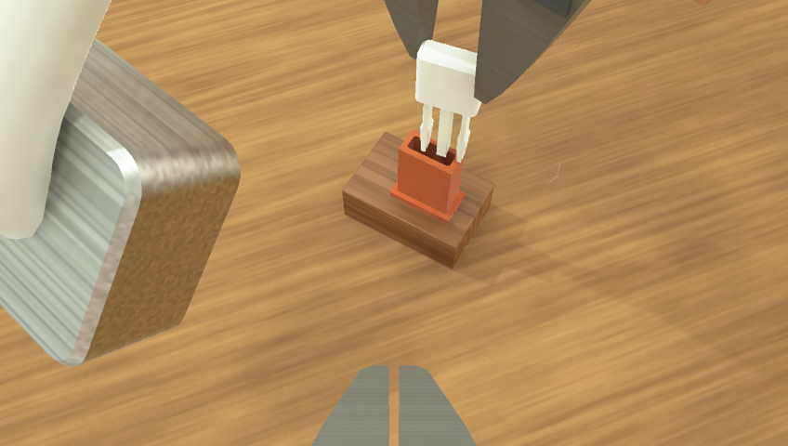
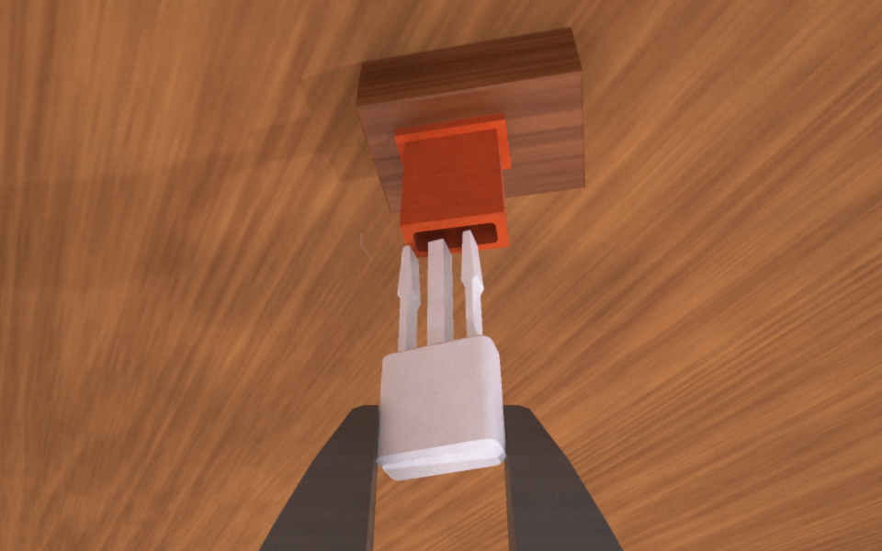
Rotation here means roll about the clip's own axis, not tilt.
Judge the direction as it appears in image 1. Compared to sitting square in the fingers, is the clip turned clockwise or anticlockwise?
Anticlockwise
